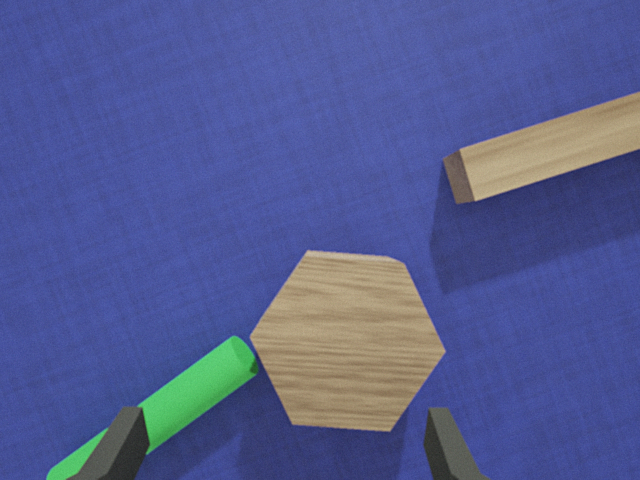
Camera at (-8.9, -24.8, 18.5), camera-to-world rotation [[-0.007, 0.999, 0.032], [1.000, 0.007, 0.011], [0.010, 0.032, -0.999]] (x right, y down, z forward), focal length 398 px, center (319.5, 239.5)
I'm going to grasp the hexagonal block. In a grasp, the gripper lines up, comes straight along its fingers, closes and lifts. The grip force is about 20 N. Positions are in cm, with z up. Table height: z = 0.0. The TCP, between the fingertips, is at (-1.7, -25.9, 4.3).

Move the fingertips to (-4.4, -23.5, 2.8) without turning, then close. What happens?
It's held firmly, and lifts cleanly.
